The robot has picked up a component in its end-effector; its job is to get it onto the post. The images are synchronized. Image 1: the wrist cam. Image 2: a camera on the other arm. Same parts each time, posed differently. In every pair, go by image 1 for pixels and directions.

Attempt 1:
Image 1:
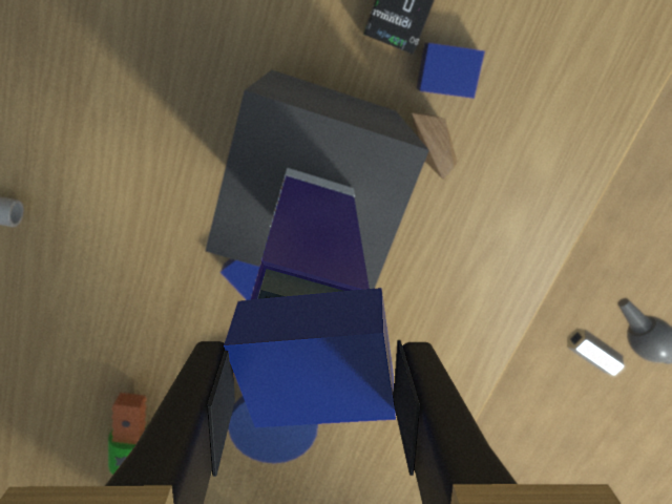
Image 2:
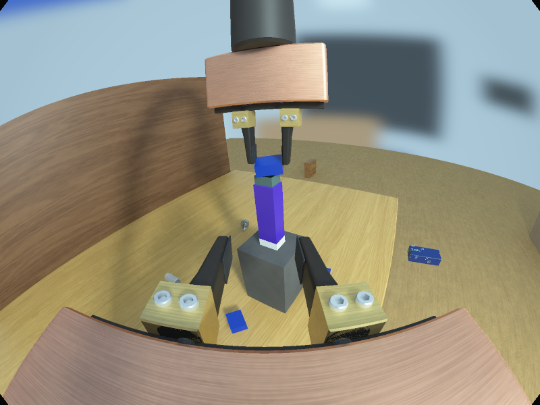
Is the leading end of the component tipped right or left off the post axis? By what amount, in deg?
3 degrees right
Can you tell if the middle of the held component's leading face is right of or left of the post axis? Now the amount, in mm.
3.3 mm right
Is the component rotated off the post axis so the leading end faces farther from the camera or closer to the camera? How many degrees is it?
12 degrees closer
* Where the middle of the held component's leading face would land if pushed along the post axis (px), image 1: (319, 327)
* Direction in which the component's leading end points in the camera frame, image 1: [0.06, -0.57, 0.82]

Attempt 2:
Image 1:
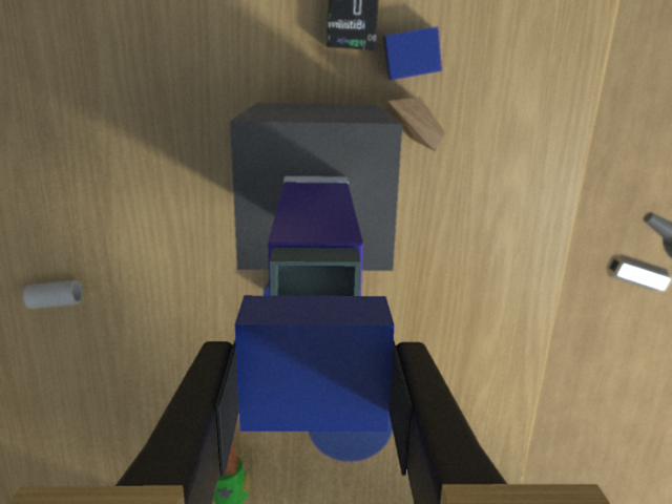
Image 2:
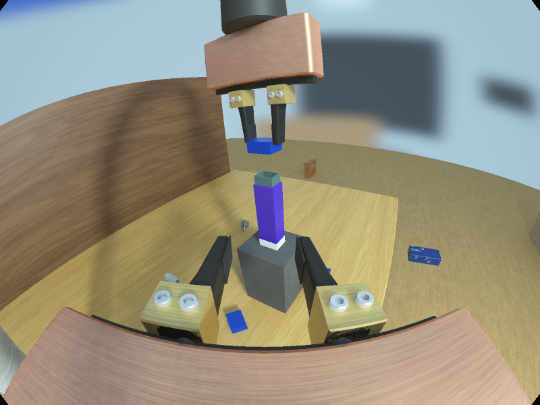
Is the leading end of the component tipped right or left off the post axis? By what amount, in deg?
0 degrees
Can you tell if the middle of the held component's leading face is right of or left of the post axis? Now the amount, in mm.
0.0 mm
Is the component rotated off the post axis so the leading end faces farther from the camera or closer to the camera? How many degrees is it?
0 degrees
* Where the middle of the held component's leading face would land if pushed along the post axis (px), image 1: (315, 293)
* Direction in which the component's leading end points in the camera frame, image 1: [-0.02, -0.35, 0.94]

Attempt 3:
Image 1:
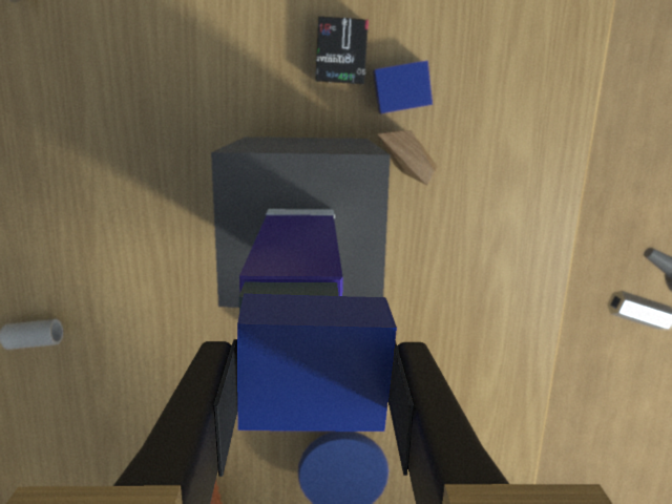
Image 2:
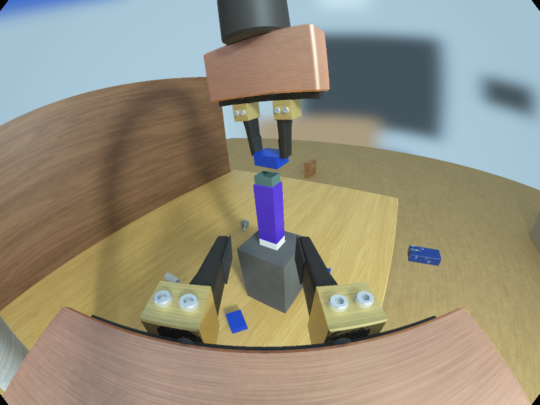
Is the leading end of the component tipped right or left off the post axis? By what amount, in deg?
2 degrees left
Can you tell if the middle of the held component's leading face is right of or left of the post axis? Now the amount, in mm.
5.1 mm right
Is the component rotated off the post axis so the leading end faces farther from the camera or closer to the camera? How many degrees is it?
5 degrees closer
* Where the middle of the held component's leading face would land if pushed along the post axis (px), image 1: (313, 321)
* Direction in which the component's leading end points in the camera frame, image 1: [-0.06, -0.36, 0.93]

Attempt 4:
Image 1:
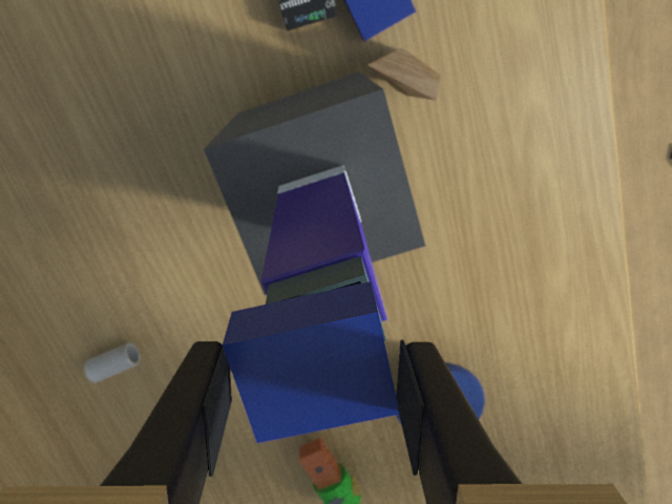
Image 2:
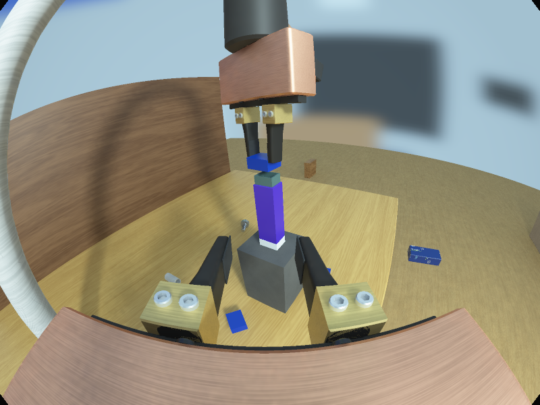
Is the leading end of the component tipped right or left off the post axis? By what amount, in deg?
0 degrees
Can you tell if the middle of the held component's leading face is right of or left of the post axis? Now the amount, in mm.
2.8 mm left
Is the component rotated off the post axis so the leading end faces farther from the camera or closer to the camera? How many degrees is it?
0 degrees
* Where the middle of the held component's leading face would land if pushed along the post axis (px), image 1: (313, 325)
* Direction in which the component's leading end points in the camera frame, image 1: [-0.04, -0.38, 0.92]
